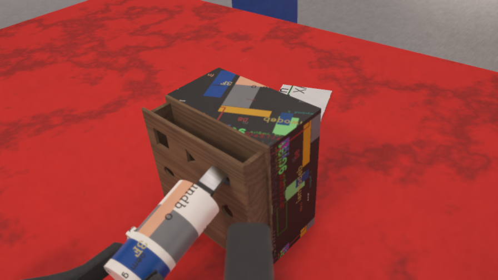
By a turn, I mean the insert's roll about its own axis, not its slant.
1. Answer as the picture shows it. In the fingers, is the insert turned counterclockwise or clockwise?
Clockwise
